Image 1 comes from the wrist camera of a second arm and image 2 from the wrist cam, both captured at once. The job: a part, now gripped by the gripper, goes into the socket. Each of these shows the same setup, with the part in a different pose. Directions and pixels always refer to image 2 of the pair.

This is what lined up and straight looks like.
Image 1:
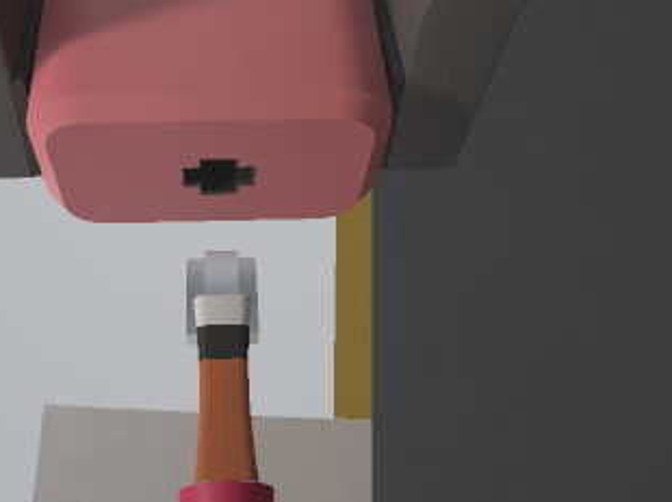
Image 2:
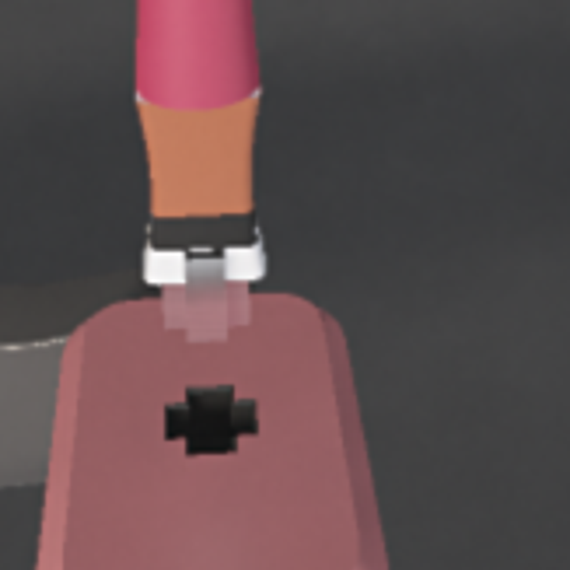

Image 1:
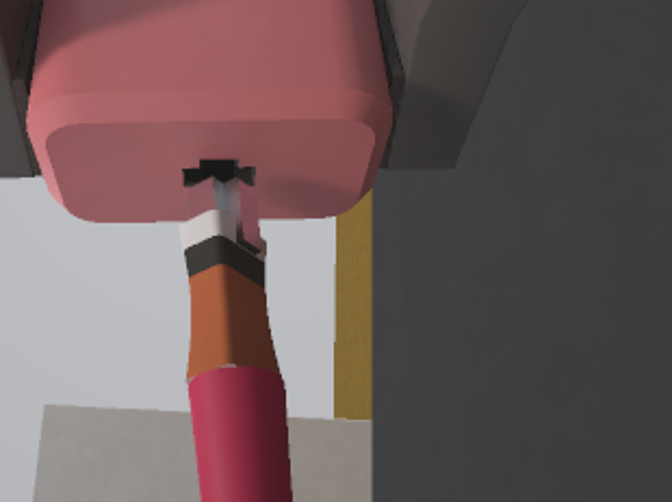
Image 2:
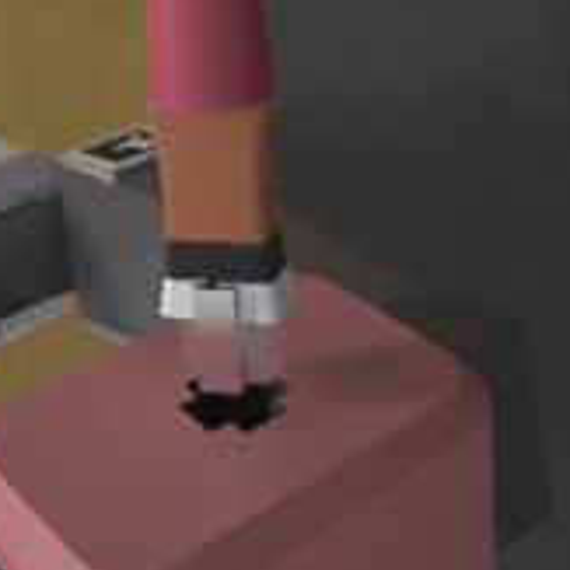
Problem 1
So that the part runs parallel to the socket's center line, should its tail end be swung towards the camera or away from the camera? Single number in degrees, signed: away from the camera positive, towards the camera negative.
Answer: -7.1
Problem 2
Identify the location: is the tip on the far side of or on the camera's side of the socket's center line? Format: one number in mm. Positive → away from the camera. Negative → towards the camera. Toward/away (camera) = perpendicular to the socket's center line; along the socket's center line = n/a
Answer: 0
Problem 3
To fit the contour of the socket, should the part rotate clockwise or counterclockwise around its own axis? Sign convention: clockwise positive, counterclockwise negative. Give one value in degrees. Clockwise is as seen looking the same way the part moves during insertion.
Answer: 35.9
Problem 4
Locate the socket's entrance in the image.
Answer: [235, 397]

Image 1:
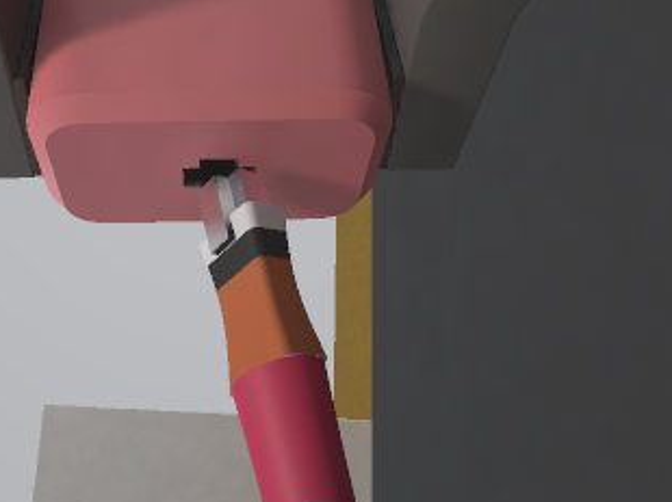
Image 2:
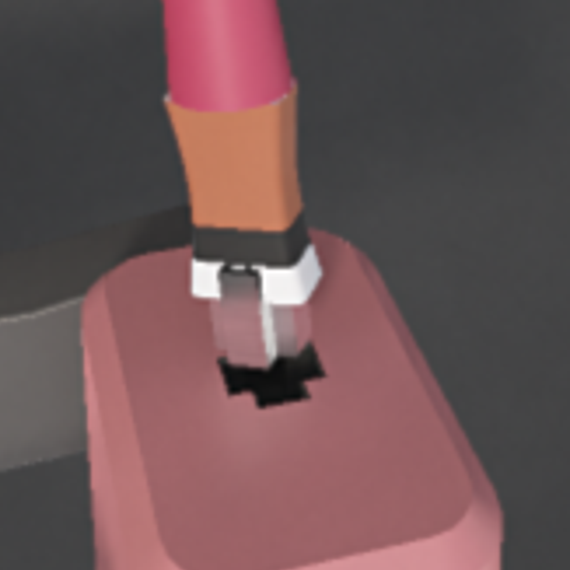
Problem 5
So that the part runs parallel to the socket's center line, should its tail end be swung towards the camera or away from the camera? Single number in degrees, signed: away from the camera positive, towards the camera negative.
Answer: -8.9
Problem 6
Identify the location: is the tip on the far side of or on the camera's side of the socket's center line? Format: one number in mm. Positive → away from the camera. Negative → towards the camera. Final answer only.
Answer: 1
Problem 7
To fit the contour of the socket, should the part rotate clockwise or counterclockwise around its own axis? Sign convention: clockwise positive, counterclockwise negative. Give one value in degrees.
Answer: -34.6
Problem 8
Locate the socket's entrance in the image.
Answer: [271, 367]

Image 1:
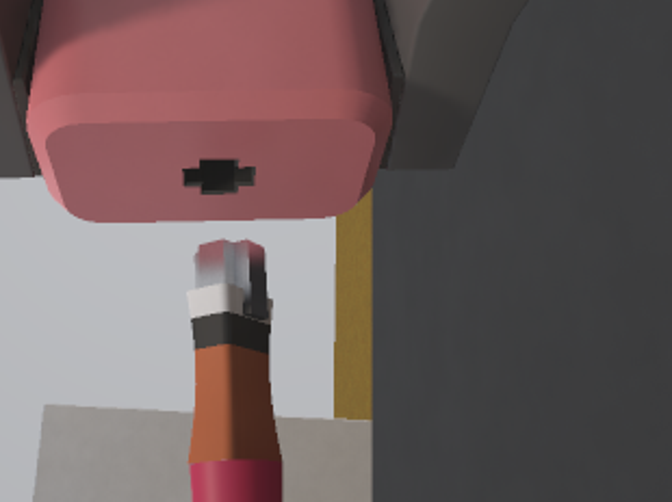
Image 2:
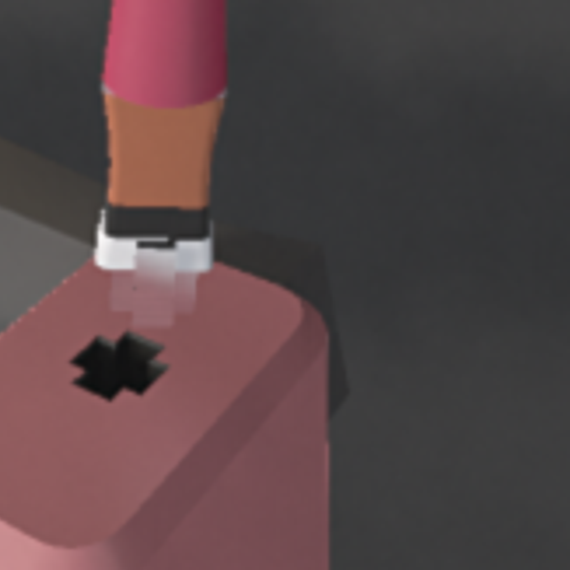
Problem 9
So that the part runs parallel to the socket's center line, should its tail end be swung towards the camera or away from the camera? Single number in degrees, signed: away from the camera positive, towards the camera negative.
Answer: 3.7
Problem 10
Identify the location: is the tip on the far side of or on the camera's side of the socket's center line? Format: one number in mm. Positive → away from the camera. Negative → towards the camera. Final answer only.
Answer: -1
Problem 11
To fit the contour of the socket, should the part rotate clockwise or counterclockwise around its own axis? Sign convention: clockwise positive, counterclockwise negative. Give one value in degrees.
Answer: 35.4
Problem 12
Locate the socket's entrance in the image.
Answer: [119, 364]

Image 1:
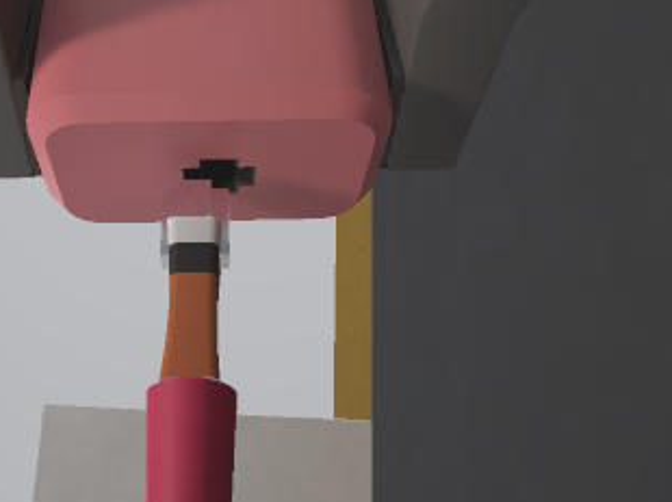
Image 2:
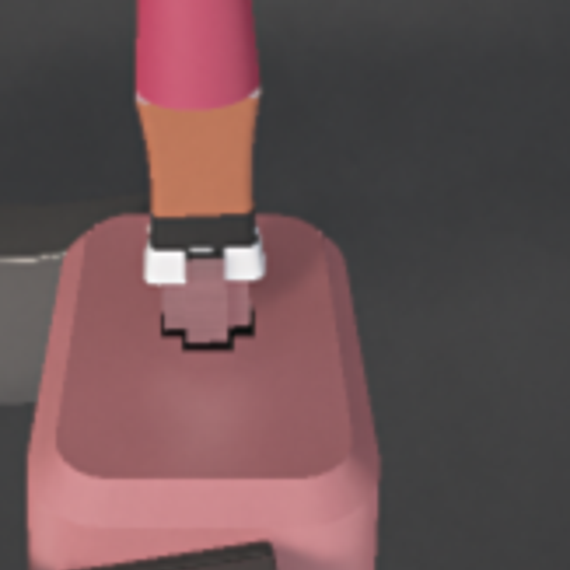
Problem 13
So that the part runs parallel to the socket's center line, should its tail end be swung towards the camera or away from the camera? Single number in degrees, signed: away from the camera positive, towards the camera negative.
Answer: 1.5
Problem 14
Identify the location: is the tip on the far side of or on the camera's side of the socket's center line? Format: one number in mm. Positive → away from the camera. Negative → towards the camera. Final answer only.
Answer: -3
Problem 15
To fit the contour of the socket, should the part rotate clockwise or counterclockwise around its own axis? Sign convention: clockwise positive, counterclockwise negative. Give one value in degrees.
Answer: 1.4
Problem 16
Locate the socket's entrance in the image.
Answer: [208, 321]

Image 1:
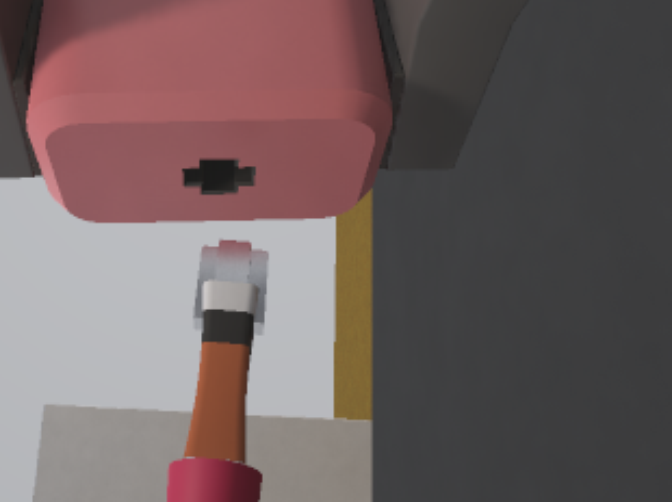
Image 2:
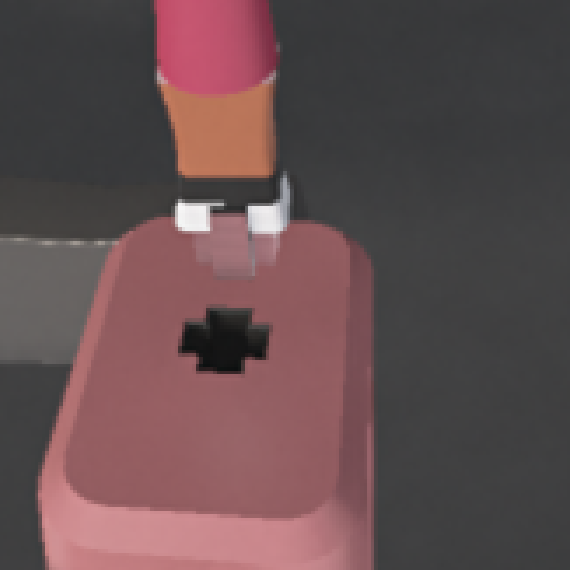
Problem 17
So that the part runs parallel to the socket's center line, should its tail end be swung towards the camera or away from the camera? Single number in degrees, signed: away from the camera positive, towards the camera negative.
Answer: 6.4
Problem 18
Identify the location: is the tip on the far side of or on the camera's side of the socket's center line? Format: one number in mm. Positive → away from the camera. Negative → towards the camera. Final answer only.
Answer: 1
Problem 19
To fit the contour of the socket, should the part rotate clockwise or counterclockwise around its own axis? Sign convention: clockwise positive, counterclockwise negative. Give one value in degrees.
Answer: 0.9
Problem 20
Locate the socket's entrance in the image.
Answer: [224, 339]
